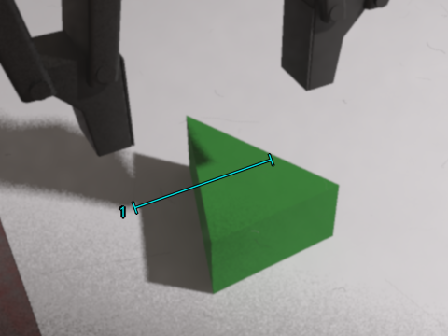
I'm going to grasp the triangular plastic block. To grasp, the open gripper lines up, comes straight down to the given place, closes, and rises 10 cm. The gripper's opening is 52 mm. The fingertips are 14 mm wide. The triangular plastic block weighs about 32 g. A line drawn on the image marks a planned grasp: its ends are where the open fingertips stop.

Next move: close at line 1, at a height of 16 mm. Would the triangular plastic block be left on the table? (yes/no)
no
